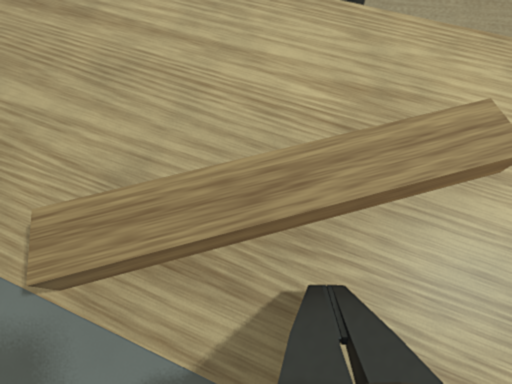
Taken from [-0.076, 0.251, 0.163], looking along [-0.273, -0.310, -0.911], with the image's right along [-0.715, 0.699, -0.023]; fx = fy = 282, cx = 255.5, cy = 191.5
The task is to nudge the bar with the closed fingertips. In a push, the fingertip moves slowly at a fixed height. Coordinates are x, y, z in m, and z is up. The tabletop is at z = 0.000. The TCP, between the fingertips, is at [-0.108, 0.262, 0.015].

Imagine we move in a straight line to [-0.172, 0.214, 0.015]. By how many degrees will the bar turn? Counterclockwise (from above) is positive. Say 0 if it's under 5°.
15

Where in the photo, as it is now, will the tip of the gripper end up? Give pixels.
[333, 152]

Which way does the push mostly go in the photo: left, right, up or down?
up

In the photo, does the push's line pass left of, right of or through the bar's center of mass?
Right of it
